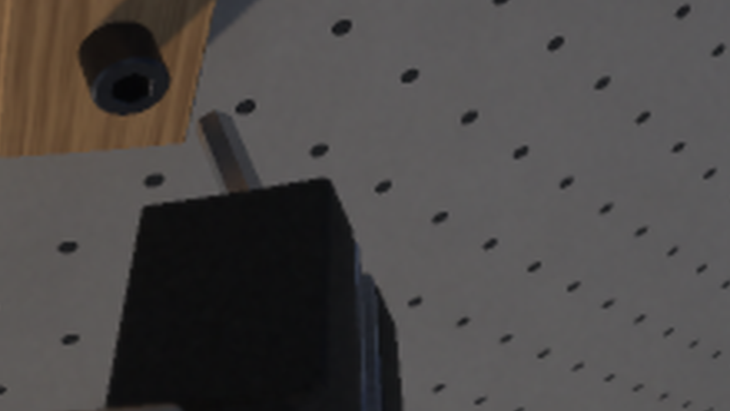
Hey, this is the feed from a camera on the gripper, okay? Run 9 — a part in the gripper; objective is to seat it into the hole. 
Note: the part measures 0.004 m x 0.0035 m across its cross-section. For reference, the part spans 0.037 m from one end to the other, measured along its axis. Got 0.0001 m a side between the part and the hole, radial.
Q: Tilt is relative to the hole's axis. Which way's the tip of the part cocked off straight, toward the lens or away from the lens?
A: Away
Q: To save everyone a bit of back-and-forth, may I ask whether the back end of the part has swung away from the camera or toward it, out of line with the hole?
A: Toward
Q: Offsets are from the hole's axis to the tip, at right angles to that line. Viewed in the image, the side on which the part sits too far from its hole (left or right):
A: Right
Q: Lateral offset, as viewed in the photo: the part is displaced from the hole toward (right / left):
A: Right
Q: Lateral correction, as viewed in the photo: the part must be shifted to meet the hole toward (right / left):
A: Left
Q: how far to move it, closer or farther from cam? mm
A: closer, 7.9 mm
